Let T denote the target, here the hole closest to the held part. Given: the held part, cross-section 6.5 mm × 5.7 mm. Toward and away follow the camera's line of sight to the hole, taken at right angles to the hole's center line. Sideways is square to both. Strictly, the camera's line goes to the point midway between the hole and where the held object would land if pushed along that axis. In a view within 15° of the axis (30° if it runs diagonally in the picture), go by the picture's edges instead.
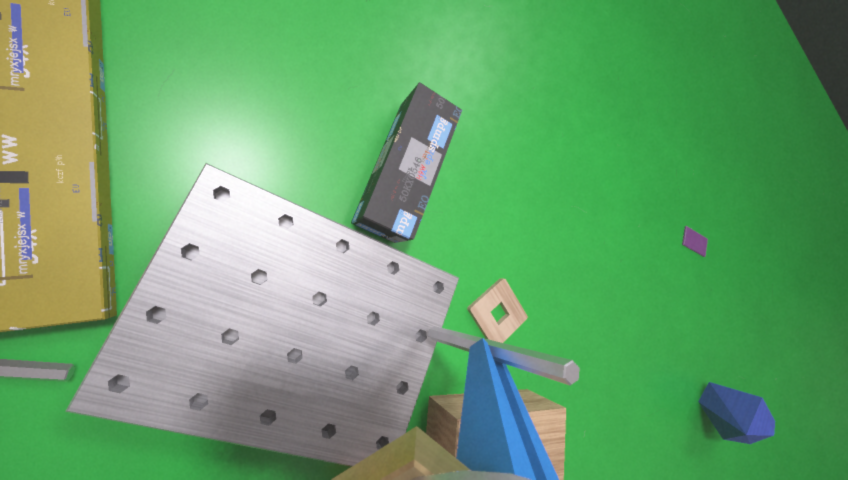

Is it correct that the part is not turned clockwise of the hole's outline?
No
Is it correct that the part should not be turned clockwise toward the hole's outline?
Yes
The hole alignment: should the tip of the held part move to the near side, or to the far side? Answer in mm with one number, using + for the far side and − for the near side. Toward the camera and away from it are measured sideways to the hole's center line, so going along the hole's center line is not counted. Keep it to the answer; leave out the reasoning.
-1.7
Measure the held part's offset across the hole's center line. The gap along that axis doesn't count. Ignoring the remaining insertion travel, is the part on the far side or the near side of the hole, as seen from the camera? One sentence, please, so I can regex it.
It is on the far side.
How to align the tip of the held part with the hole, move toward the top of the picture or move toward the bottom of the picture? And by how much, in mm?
down, 3.7 mm
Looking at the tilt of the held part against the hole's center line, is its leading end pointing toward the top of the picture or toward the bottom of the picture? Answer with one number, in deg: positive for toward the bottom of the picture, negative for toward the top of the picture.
3
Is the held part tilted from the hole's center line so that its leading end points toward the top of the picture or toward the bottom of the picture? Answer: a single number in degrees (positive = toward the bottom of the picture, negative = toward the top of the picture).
3
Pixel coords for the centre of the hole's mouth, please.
[421, 336]
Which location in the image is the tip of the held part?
[433, 332]
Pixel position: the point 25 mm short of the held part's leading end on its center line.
[460, 340]
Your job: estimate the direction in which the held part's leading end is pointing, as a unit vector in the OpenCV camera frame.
[-0.42, 0.11, 0.90]
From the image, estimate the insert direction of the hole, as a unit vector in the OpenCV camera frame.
[-0.41, 0.06, 0.91]
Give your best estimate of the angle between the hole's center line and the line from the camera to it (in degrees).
26°
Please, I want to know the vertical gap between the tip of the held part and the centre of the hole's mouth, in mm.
7.5 mm
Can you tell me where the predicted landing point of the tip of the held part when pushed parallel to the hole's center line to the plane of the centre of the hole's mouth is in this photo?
[426, 330]
